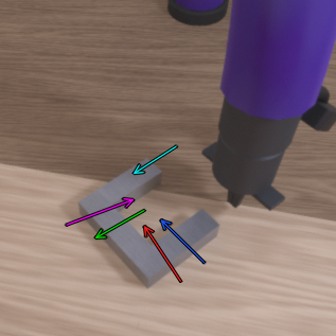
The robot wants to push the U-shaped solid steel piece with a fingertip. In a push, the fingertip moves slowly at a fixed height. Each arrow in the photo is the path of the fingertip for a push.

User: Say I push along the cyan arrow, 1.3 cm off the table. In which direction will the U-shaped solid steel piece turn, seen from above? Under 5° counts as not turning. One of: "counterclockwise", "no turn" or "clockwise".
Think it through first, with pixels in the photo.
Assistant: The push goes from (176, 146) to (134, 173).
In the photo, it goes mostly left.
The center of mass is at (140, 223).
The push's line passes above the center of mass.
Pushing left, above the center of mass, turns it counterclockwise.
Answer: counterclockwise
